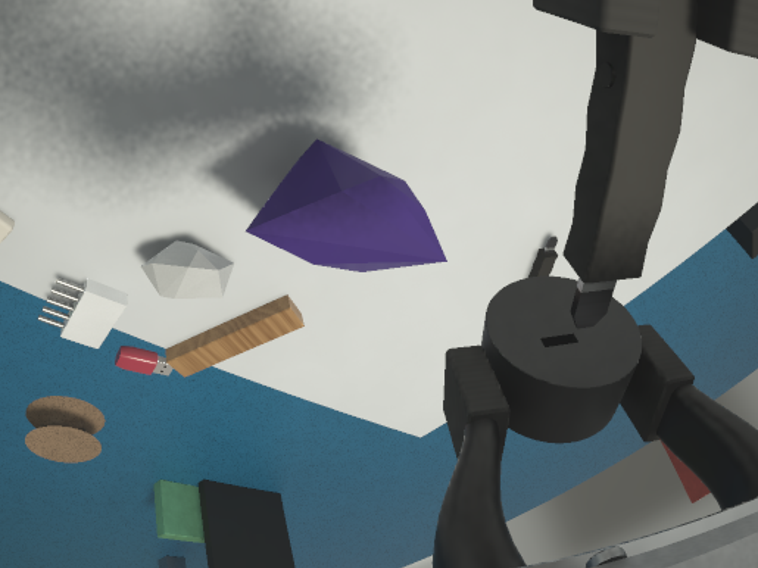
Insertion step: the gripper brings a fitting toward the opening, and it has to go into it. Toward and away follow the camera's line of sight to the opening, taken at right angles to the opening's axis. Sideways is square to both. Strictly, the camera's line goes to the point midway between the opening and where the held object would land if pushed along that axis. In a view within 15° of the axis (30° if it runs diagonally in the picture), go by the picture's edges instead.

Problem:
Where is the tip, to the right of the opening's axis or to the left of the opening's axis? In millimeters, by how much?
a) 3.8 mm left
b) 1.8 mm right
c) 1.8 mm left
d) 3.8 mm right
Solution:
d

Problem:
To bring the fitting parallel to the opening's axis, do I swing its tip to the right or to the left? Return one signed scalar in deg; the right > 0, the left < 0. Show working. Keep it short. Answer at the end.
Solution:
Tip at (584, 326)
30 mm back along its center line: (624, 168)
If it were straight, that would be at (624, 168)
The difference has a component of 0.0 px to the right
At about 6.8 px/mm, that's 0.0 / 6.8 = 0.0 mm
Its back end leans asin(0.0 / 30) = 0° that way
Answer: 0

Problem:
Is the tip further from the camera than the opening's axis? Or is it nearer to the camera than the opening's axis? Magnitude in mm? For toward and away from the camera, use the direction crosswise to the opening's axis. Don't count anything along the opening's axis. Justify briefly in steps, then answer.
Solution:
Tip at (584, 326), opening at (559, 340)
Gap along the axis ≈ 9.3 mm
Pushed straight in, it lands at (572, 363)
Its miss has a component of 17.7 px nearer to the camera
Scale that way ≈ 3.51 px/mm
Offset = 17.7 / 3.51 = 5.0 mm
Answer: 5.0 mm nearer

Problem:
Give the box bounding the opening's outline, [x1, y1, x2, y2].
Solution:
[540, 333, 578, 347]
